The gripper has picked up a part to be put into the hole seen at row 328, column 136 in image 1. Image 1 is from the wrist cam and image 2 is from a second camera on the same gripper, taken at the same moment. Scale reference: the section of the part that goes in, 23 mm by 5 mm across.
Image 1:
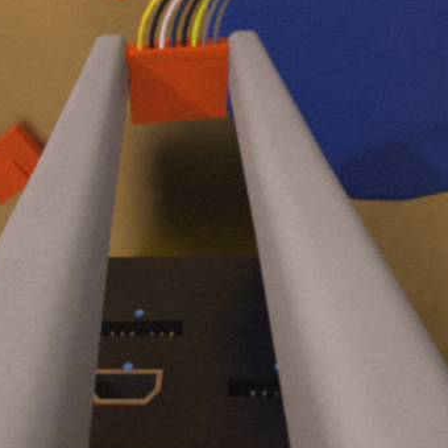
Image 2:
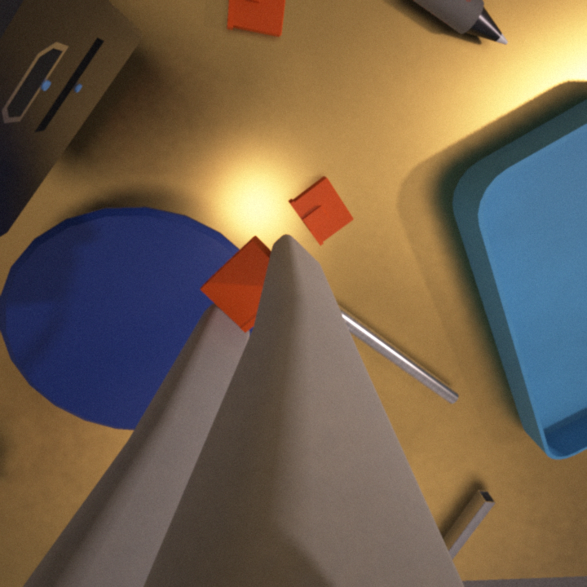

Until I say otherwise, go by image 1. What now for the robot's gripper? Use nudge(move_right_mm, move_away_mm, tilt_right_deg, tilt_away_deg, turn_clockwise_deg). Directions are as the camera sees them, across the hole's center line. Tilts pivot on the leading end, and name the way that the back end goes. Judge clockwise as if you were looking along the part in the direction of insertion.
nudge(-14.4, -7.5, -2, 14, 12)
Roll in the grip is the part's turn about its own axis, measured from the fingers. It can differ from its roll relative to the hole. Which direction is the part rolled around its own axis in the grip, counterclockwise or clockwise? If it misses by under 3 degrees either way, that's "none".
Counterclockwise
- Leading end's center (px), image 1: [178, 115]
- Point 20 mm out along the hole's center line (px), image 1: [130, 256]
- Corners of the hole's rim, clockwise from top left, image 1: [92, 321], [183, 321], [182, 336], [88, 336]
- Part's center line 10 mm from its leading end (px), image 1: [178, 80]
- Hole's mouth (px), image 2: [69, 86]
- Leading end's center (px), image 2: [226, 262]
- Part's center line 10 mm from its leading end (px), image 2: [251, 286]
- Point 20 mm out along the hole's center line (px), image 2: [152, 154]
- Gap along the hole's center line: 52 mm
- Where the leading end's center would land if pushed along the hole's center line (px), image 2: [52, 133]
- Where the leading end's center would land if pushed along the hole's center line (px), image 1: [190, 302]
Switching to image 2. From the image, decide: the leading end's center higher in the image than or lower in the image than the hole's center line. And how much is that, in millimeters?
10 mm lower
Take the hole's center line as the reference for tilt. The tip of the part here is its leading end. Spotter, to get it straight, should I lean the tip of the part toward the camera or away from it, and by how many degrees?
Toward the camera, 12°
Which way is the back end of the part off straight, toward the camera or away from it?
Toward the camera, by 12°.
